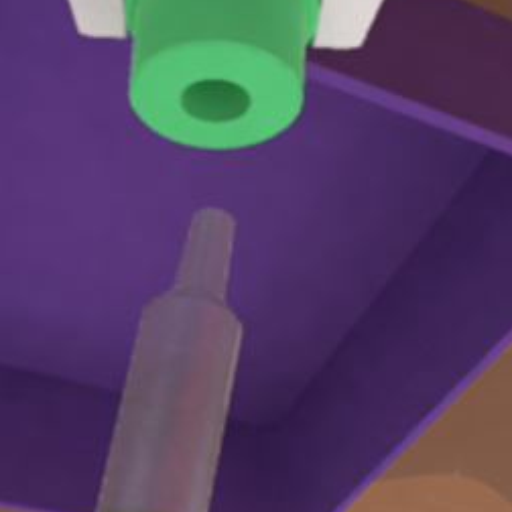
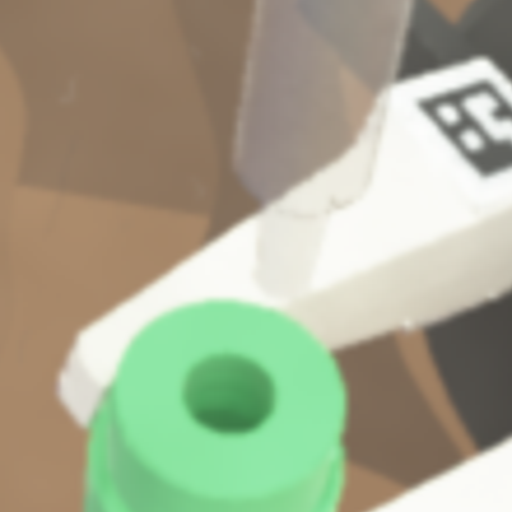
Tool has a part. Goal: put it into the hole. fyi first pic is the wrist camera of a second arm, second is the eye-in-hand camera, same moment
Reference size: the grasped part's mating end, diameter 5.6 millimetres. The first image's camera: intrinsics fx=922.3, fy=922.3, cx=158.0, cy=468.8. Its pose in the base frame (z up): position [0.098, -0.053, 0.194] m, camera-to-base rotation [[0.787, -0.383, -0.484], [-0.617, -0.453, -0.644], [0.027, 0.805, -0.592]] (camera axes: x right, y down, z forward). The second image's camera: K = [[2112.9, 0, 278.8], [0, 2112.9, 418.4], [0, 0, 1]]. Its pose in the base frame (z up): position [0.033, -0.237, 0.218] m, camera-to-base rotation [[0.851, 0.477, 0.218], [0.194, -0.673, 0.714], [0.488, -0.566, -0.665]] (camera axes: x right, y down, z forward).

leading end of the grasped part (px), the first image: (214, 220)
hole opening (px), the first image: (215, 101)
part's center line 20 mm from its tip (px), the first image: (178, 385)
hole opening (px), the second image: (229, 393)
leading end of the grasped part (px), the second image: (281, 279)
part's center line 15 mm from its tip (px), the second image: (307, 141)
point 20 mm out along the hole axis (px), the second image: (255, 263)
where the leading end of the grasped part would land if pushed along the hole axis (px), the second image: (258, 385)
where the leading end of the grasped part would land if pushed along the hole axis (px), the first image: (222, 87)
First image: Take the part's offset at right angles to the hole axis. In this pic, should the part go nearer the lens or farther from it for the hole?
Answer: Farther
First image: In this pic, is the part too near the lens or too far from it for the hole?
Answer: Too near
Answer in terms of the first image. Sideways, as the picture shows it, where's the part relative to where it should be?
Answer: Too far right
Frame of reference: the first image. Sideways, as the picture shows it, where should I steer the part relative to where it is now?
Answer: Further left
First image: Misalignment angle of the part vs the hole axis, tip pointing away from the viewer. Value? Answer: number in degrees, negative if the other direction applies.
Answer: 6
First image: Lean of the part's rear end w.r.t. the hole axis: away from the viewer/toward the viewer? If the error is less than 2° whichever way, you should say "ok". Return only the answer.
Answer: toward
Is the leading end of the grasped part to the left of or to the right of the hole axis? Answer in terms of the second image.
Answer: right
